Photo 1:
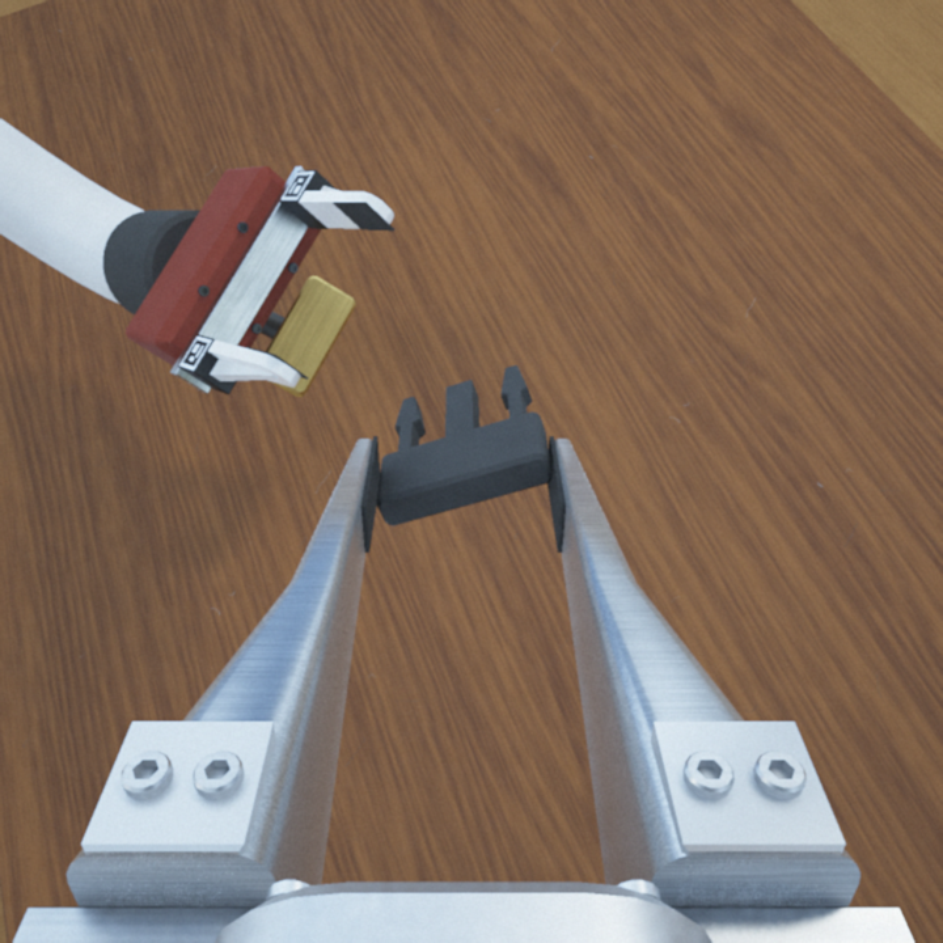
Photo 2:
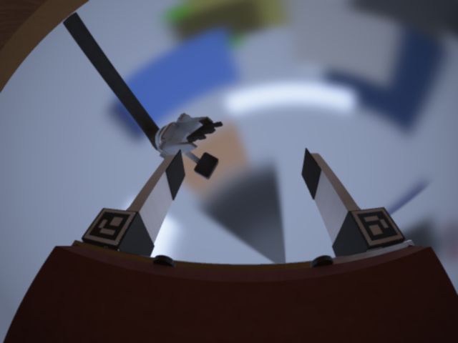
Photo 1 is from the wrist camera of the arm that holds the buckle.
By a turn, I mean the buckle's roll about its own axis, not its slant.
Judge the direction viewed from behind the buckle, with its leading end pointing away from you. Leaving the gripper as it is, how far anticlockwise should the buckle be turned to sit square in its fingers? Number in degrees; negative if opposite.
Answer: -19

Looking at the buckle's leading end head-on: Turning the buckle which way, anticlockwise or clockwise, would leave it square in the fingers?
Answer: Anticlockwise

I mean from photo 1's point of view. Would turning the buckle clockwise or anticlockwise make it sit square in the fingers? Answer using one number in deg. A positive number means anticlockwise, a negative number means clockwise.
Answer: -19

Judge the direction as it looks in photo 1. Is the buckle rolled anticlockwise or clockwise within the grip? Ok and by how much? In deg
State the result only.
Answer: 19 degrees anticlockwise
